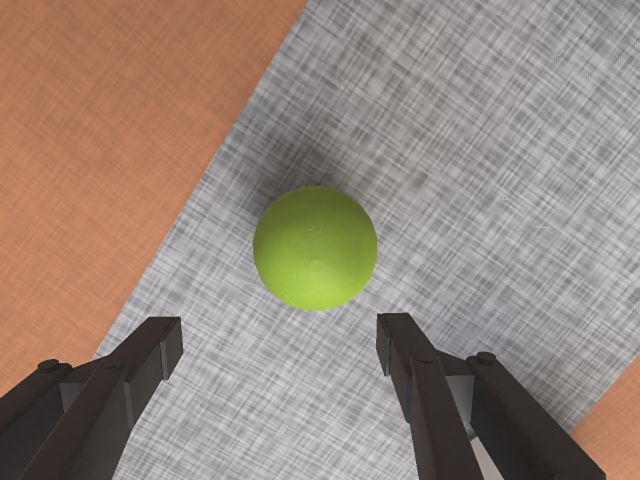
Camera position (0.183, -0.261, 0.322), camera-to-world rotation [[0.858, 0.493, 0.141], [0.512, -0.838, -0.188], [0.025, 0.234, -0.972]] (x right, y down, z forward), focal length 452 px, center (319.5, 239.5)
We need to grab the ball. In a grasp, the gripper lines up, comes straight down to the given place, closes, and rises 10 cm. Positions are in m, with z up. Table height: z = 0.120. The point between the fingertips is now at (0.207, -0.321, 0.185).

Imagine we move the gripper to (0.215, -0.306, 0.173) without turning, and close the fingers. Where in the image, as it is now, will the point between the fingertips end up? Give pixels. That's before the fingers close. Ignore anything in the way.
(322, 292)

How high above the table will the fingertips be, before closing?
0.053 m

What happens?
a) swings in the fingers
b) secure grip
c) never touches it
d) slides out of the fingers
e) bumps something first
c
